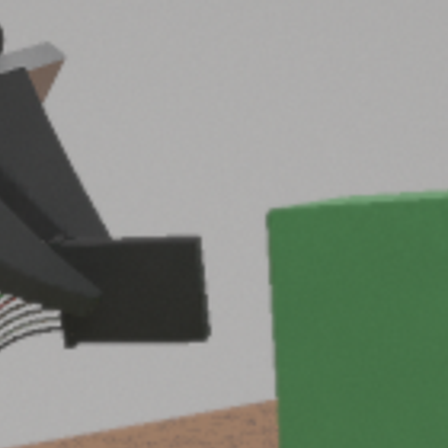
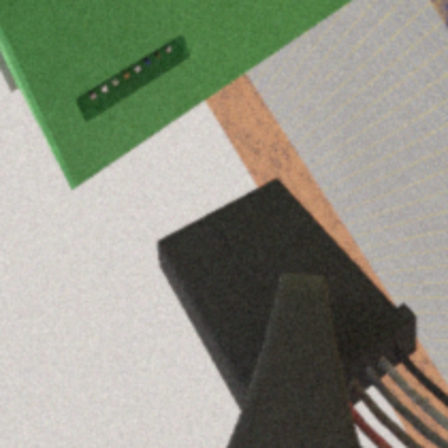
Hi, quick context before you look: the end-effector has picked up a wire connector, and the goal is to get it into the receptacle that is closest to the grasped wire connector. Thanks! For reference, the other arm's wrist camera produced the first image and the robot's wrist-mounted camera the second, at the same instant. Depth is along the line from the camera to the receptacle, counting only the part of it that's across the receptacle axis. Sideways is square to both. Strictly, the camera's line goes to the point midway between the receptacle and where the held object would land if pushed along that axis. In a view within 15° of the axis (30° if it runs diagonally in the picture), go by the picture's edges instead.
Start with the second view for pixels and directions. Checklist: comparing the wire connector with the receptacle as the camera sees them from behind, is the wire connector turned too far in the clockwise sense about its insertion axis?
Yes

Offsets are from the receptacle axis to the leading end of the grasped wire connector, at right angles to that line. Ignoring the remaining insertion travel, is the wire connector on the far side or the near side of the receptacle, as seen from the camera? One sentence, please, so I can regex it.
It is on the far side.

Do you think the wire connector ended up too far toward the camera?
No

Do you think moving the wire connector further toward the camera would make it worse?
No
